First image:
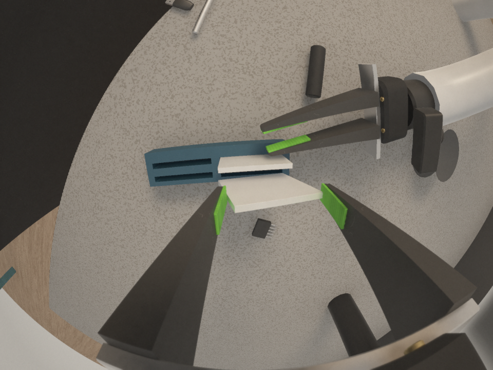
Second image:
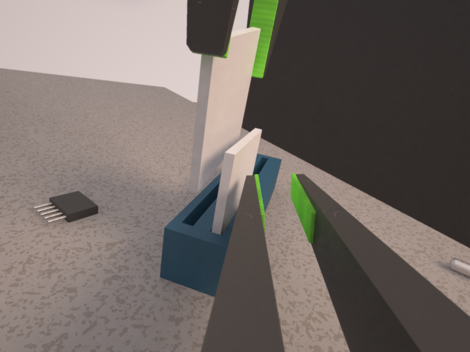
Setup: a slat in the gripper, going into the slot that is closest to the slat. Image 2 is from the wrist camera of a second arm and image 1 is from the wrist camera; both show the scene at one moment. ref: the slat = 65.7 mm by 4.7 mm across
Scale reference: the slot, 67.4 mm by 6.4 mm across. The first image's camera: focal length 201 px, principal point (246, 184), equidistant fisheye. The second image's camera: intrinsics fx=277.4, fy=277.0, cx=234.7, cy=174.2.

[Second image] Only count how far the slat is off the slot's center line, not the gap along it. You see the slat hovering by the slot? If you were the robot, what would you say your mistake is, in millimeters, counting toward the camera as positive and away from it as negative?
-2 mm
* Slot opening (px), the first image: (252, 172)
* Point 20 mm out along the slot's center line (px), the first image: (253, 177)
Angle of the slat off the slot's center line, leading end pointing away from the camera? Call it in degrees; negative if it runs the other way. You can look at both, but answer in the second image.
13
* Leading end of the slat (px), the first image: (251, 178)
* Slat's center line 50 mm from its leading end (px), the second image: (231, 75)
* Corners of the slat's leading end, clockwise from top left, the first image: (218, 180), (282, 173), (282, 177), (218, 185)
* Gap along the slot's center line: 24 mm
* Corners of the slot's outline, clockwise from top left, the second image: (222, 178), (231, 181), (193, 226), (181, 222)
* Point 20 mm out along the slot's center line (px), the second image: (215, 168)
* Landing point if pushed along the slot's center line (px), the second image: (212, 196)
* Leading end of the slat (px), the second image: (217, 161)
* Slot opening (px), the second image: (210, 198)
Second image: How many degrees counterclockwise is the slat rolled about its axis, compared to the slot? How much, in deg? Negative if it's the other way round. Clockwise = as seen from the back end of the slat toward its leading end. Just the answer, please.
-1
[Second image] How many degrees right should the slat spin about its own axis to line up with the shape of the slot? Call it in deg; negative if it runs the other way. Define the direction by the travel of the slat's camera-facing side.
1
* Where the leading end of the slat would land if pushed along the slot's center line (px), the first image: (249, 172)
